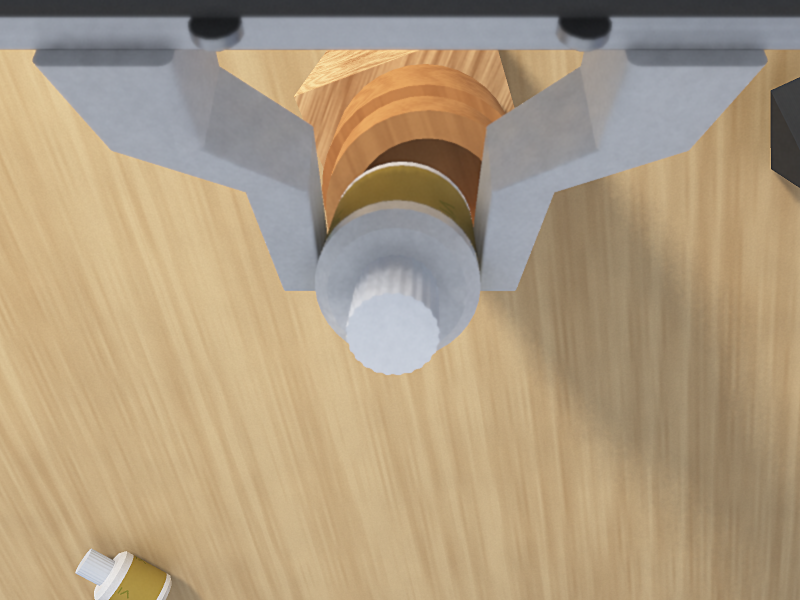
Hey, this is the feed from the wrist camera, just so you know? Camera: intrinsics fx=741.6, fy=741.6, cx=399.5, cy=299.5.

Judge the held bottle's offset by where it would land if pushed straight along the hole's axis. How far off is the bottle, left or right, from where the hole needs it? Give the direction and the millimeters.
4.2 mm left
